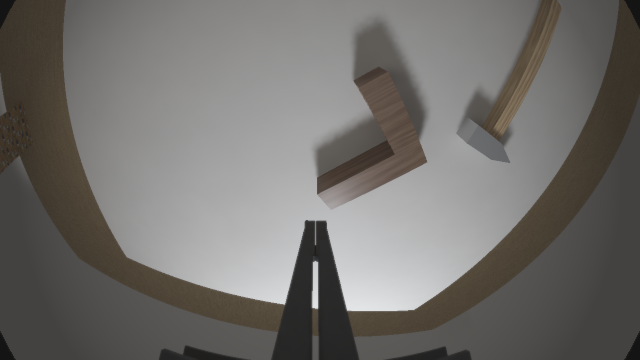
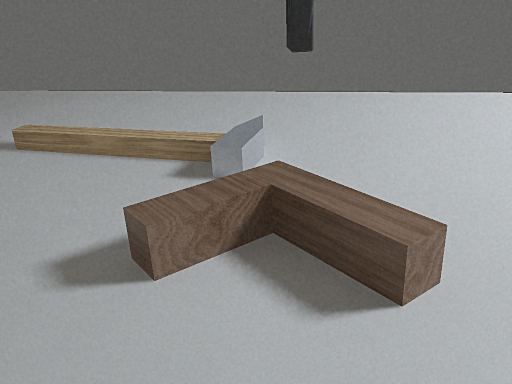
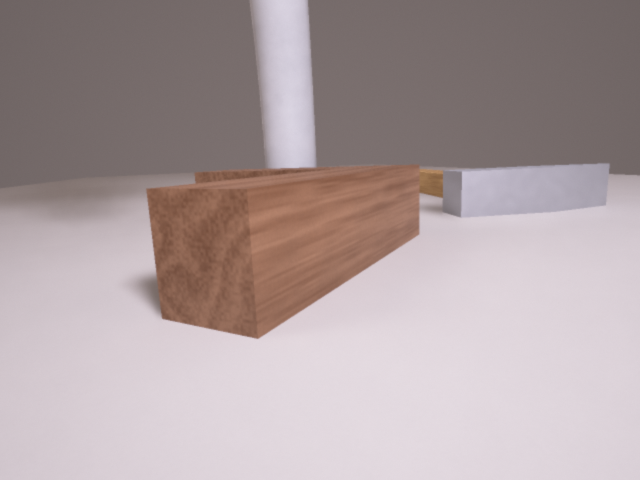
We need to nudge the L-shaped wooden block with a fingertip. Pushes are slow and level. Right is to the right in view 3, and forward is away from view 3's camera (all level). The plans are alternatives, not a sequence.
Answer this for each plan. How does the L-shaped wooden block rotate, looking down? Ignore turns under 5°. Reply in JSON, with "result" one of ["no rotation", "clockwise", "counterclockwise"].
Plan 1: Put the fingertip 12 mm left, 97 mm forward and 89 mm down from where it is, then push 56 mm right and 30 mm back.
{"result": "clockwise"}
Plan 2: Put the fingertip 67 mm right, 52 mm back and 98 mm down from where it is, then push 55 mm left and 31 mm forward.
{"result": "clockwise"}
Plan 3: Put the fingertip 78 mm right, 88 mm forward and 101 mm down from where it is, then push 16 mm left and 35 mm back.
{"result": "no rotation"}
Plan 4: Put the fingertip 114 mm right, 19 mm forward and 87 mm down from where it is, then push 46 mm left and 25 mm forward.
{"result": "counterclockwise"}
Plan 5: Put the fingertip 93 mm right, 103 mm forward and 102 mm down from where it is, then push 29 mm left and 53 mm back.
{"result": "no rotation"}
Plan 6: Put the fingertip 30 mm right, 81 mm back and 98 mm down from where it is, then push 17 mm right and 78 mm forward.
{"result": "no rotation"}
